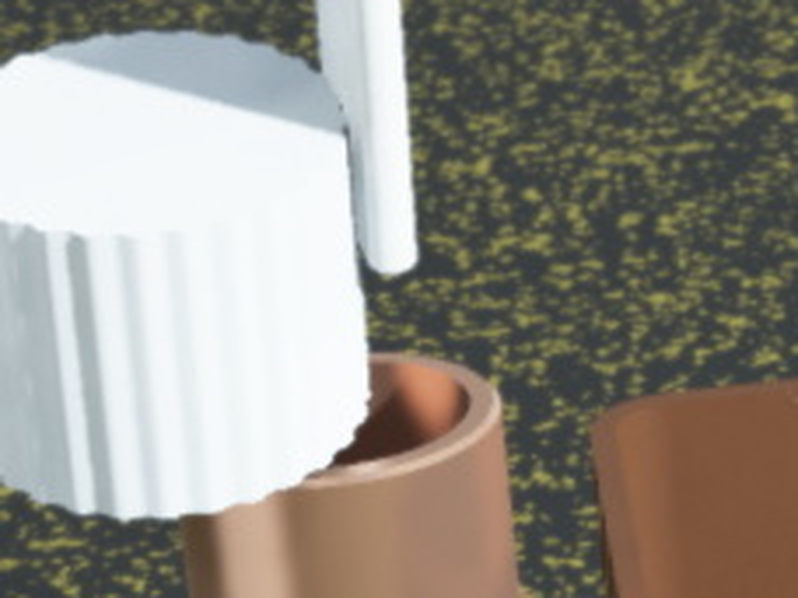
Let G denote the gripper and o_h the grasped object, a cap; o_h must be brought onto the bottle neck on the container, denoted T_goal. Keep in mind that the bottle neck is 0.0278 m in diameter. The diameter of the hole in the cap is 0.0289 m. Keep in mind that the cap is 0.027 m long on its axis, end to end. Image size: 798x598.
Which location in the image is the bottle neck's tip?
[335, 414]
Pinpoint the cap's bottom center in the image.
[169, 406]
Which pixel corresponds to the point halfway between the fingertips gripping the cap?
[156, 266]
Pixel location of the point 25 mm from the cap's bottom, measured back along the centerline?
[143, 151]
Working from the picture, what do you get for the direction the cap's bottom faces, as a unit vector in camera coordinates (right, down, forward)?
[-0.06, 0.84, 0.53]
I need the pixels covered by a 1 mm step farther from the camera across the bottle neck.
4.6
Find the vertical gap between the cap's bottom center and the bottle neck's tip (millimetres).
3.3 mm
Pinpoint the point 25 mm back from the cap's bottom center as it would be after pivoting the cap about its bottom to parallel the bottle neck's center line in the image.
[133, 127]
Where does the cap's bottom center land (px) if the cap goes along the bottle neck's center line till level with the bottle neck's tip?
[174, 442]
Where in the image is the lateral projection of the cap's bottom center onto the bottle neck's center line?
[331, 378]
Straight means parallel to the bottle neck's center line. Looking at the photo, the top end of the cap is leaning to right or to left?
right
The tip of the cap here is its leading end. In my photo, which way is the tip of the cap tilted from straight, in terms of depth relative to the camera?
Away from the camera
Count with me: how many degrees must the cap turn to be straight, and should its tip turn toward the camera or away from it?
11 degrees, toward the camera.
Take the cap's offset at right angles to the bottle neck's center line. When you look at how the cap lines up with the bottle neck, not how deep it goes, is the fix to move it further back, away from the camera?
Yes
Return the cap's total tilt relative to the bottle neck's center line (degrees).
11 degrees
